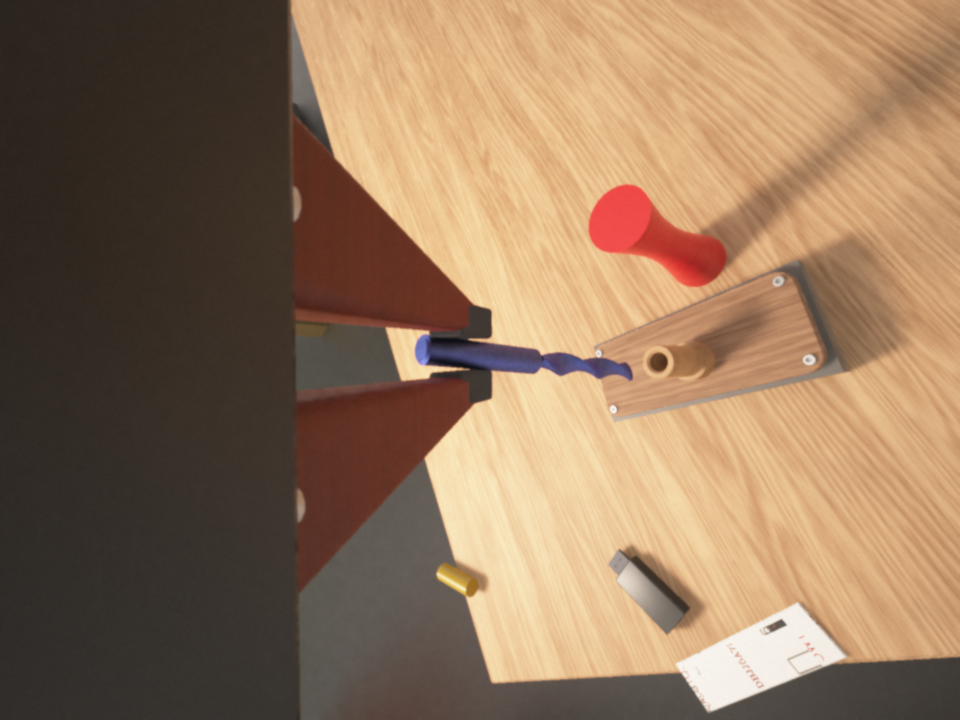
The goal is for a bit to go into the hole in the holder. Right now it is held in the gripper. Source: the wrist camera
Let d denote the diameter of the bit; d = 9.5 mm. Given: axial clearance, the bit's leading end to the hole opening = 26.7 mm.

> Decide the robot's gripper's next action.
Swing the bit's tail end 5° down in the image, pivoting on its leading end. Move the bit 4 mm up in the image and 1 mm away from the camera. Then push it straight in.
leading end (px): (627, 371)
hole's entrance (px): (657, 362)
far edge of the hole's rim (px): (648, 362)
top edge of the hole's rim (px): (657, 352)
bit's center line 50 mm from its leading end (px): (550, 363)
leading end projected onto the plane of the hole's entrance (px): (660, 369)
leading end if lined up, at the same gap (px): (624, 363)
